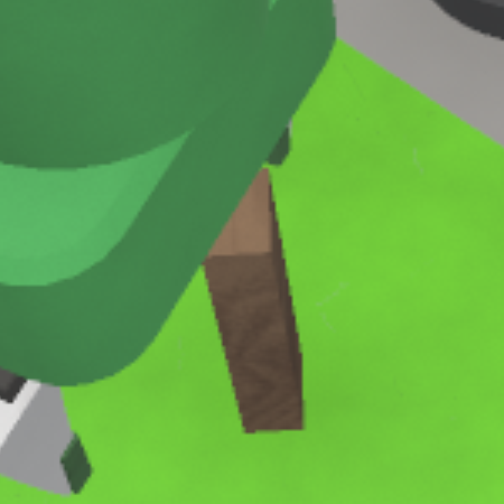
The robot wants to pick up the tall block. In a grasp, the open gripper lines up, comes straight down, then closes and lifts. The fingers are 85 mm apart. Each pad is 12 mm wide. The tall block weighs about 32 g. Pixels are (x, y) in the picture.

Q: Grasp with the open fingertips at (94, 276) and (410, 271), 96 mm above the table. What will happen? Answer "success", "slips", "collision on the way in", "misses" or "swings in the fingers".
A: success
